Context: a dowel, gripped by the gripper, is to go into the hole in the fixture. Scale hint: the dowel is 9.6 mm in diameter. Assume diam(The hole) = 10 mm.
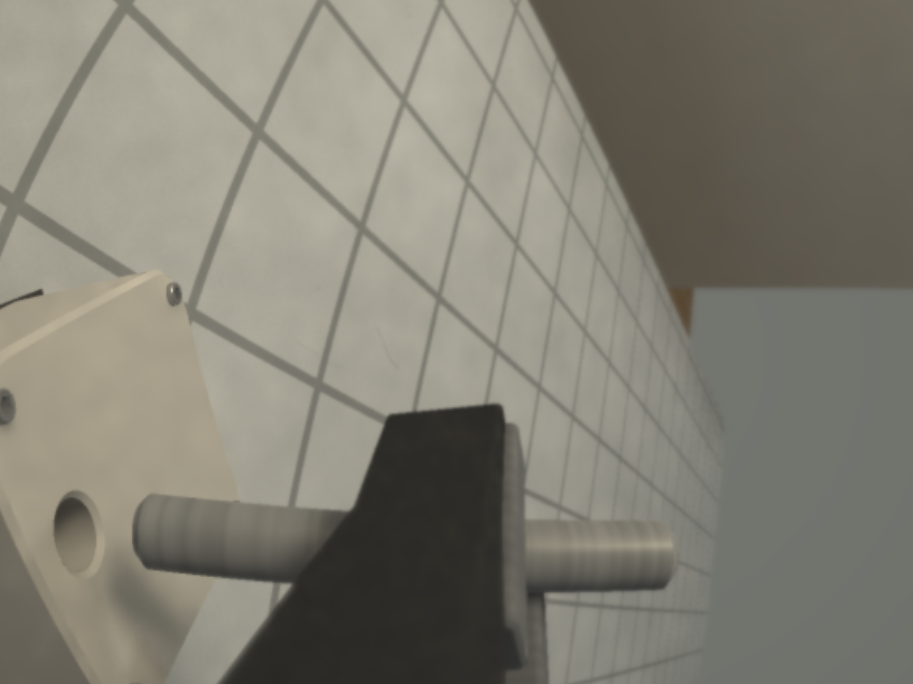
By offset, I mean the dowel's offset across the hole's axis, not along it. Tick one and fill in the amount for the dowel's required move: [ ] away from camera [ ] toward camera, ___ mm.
Away from camera, 0.8 mm
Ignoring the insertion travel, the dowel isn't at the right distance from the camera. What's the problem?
It's too close to the camera.
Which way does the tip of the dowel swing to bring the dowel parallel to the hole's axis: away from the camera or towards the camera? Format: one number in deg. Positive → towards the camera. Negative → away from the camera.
-13
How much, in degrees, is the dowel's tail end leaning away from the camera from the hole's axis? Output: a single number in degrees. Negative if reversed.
13
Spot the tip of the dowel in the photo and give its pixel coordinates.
(140, 530)
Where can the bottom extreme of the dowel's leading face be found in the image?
(139, 557)
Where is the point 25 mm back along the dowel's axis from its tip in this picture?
(330, 548)
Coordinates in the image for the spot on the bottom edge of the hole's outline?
(84, 572)
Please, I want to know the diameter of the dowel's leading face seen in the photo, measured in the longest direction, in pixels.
54
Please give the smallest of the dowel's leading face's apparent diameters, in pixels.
17
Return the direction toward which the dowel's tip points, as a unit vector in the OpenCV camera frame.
[-0.96, -0.08, -0.29]
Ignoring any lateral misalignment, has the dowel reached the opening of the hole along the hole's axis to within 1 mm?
No
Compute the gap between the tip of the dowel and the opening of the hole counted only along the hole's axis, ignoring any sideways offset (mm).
11.0
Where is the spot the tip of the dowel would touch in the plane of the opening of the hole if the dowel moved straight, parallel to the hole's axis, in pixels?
(76, 534)
